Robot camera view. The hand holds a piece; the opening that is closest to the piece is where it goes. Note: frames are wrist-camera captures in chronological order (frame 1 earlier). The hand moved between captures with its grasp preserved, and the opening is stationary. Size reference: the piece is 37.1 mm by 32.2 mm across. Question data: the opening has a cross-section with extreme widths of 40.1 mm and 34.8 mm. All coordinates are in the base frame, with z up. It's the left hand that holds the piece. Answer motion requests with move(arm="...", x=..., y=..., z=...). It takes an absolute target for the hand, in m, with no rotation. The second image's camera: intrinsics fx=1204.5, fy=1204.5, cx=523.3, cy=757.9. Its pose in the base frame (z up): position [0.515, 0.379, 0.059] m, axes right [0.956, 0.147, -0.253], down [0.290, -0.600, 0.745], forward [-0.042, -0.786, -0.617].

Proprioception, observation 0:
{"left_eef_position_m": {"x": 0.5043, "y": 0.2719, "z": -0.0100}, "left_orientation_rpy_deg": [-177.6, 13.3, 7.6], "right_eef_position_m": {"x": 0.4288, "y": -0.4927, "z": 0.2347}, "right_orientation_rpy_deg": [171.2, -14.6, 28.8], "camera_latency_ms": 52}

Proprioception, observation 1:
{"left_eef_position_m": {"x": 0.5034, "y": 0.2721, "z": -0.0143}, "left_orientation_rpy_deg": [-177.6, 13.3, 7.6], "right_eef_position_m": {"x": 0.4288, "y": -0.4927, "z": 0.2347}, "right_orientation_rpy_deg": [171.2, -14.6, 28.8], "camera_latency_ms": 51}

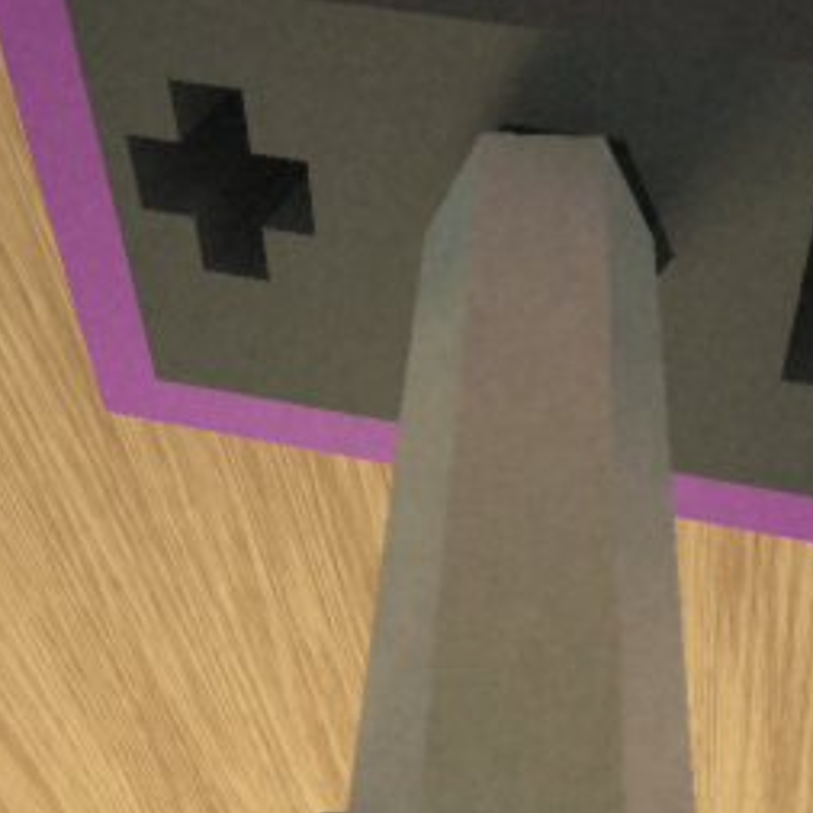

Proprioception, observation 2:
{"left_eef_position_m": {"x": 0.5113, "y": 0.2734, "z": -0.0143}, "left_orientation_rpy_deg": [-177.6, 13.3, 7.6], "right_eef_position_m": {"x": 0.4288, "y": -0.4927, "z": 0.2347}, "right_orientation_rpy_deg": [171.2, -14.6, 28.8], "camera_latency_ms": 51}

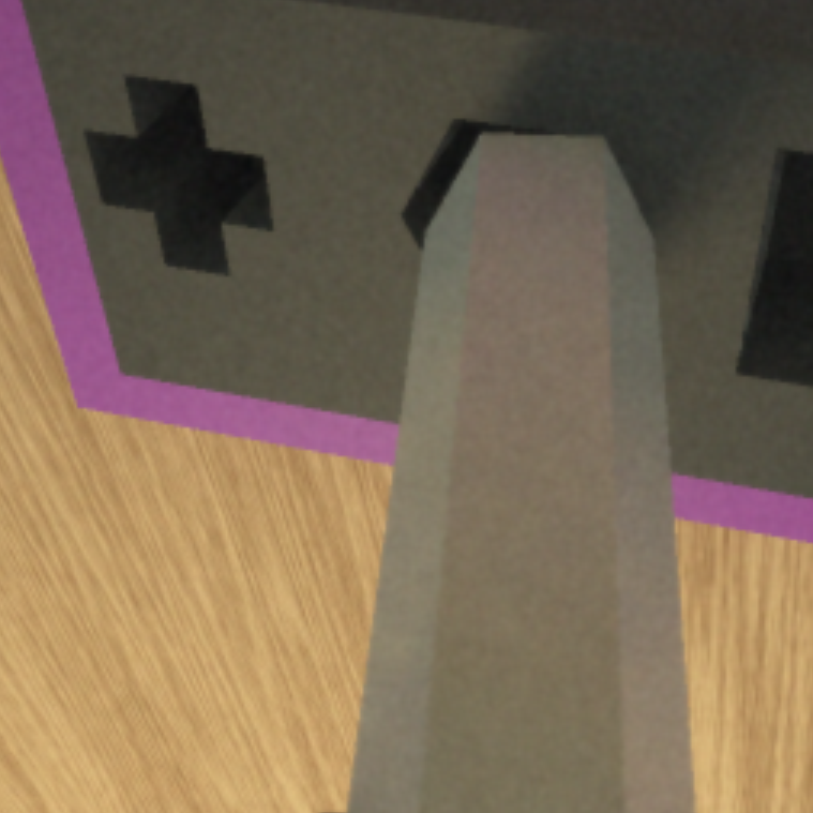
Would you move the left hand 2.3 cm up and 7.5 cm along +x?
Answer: move(arm="left", x=0.5863, y=0.2734, z=0.0087)
